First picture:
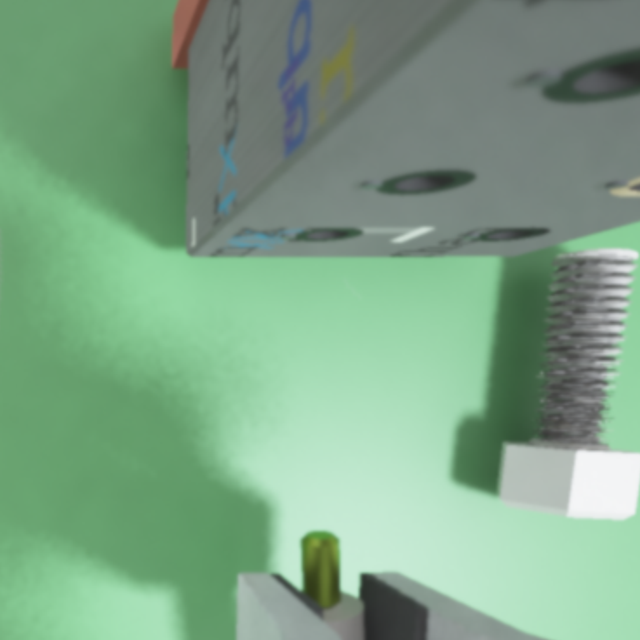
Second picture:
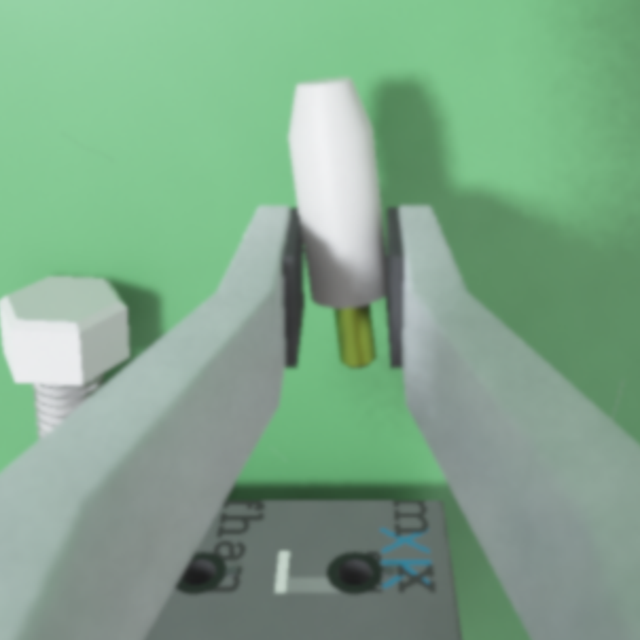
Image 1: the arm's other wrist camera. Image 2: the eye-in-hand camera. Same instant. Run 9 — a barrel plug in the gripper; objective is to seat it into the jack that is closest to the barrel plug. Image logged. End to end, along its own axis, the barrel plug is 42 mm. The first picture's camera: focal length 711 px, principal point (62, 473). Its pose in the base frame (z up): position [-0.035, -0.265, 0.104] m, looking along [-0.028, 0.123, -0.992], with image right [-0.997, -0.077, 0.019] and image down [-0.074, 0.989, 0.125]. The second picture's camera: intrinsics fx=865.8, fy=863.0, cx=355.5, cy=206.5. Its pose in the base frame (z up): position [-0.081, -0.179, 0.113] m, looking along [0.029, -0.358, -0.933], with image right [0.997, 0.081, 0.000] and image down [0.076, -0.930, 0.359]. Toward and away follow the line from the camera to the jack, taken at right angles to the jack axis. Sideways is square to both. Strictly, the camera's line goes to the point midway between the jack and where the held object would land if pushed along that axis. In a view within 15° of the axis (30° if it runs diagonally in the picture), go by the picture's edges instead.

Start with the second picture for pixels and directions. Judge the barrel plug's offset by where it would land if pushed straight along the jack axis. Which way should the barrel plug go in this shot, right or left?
It should go left.

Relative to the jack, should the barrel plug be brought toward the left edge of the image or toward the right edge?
It should be brought toward the left edge.

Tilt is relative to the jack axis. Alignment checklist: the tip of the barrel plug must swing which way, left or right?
left

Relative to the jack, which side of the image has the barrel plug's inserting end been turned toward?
Right

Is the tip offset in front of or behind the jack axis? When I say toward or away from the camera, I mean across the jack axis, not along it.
in front

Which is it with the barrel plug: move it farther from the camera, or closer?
Move it farther from the camera, 3.3 mm.

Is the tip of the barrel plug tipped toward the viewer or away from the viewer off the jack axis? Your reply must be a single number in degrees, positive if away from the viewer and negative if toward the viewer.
-7
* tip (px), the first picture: (319, 534)
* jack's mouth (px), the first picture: (327, 234)
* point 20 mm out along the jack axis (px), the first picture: (321, 376)
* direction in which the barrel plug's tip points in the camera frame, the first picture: [-0.11, -0.96, -0.24]
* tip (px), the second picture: (358, 363)
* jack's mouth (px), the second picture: (354, 572)
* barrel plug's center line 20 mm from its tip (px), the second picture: (343, 233)
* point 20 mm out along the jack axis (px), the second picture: (354, 475)
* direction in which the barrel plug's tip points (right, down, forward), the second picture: [0.11, 0.96, 0.25]
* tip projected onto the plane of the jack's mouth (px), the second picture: (358, 587)
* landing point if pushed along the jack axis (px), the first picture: (332, 229)
